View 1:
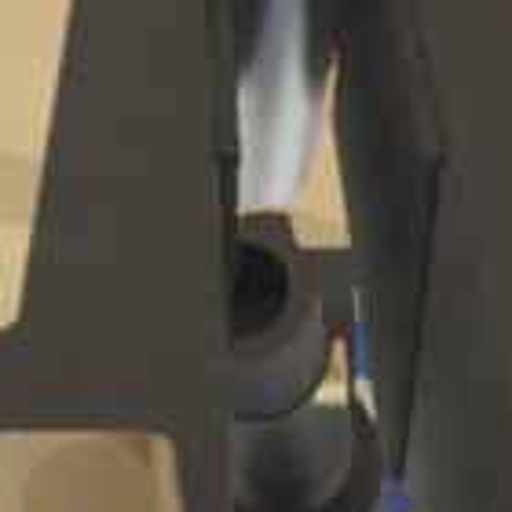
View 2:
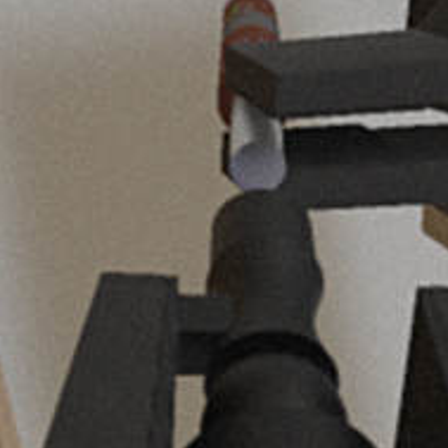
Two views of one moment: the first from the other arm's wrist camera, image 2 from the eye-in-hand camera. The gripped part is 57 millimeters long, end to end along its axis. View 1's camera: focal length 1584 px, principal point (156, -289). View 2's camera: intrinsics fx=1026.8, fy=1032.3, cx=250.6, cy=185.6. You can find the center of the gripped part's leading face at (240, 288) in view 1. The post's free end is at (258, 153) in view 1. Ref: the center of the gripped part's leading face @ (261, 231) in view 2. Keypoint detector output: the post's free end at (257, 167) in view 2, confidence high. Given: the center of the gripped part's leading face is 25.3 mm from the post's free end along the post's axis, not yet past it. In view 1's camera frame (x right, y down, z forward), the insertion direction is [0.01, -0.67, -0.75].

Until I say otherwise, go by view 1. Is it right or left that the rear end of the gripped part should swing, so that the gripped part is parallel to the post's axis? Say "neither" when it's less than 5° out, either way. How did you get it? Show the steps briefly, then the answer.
Leading end at (240, 288)
50 mm back along its center line: (293, 479)
If it were straight, that would be at (216, 468)
The difference has a component of 77.8 px right
At about 9.25 px/mm, that's 77.8 / 9.25 = 8.4 mm
Its rear end leans asin(8.4 / 50) = 10° that way, so its leading end points left
Answer: Left

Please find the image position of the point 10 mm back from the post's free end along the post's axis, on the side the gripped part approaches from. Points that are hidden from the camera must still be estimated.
(250, 212)

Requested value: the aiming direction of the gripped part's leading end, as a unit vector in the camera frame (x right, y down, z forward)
[-0.15, -0.68, -0.72]

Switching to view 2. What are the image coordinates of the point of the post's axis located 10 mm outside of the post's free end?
(259, 190)

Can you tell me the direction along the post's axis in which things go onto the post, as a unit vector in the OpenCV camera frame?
[-0.01, -0.34, 0.94]

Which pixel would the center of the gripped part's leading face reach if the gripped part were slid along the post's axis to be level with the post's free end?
(258, 167)

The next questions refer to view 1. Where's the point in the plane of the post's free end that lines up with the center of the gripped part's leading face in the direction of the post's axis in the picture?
(258, 154)
